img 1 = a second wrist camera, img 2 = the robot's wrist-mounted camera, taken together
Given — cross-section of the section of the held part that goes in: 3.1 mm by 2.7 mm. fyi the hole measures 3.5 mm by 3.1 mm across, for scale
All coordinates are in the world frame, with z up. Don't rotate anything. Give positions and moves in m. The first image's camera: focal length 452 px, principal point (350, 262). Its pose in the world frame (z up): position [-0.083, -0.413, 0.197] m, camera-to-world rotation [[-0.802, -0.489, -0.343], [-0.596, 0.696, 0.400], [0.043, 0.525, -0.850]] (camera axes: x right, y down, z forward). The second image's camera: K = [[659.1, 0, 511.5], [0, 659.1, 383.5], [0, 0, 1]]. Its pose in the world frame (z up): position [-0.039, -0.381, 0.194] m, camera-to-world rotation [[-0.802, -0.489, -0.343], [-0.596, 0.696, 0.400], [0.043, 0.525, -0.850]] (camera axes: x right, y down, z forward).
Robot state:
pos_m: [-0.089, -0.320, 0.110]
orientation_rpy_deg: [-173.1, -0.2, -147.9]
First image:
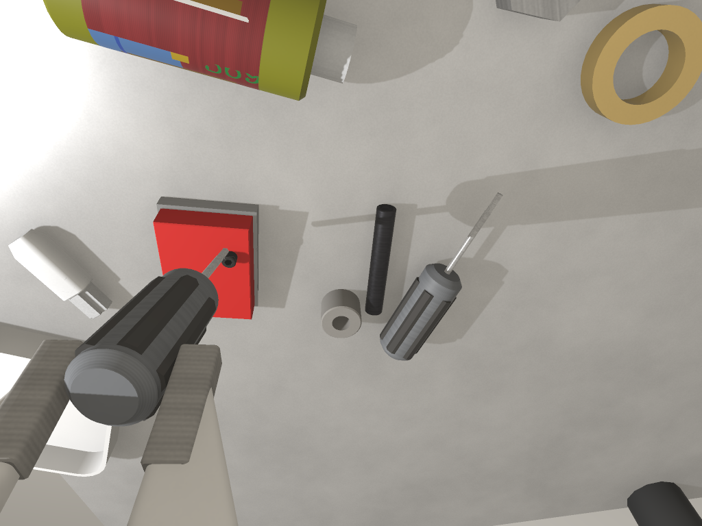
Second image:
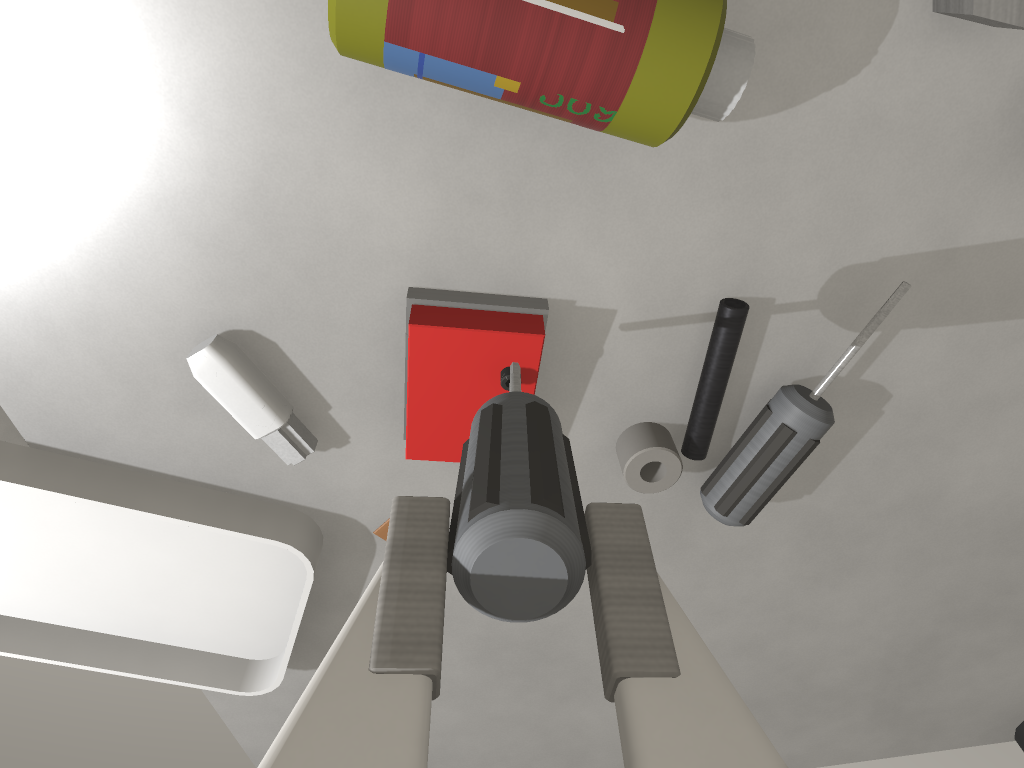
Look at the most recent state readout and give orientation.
[-173.1, -0.2, -147.9]
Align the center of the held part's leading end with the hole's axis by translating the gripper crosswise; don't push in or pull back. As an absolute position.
[-0.094, -0.312, 0.109]
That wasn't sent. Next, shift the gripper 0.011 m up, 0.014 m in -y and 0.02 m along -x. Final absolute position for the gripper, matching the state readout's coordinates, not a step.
[-0.109, -0.334, 0.121]
